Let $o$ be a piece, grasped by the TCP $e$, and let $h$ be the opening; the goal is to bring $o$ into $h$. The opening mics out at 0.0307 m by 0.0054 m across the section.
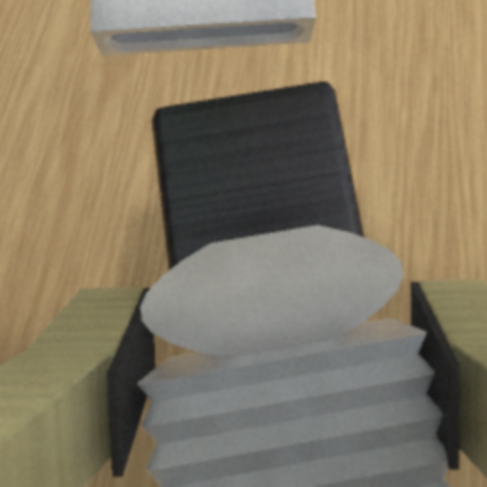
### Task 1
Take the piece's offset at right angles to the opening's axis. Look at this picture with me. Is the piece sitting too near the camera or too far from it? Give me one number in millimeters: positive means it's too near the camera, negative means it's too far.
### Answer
-2.6 mm

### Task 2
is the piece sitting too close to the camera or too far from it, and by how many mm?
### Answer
too far from the camera, 2.6 mm

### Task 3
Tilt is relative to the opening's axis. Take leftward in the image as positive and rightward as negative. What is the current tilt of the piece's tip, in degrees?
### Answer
4°

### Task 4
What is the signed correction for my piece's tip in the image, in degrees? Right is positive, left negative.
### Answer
4°

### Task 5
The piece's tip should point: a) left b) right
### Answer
b

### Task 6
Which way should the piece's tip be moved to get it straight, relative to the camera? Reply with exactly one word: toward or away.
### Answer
away

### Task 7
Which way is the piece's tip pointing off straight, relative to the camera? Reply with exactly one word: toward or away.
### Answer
toward

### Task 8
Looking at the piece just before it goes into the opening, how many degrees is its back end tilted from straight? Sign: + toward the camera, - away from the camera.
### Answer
-4°

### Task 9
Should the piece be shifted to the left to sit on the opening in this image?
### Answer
Yes

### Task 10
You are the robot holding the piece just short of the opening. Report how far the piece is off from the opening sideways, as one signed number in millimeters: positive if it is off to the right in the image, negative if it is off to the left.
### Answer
+5.3 mm
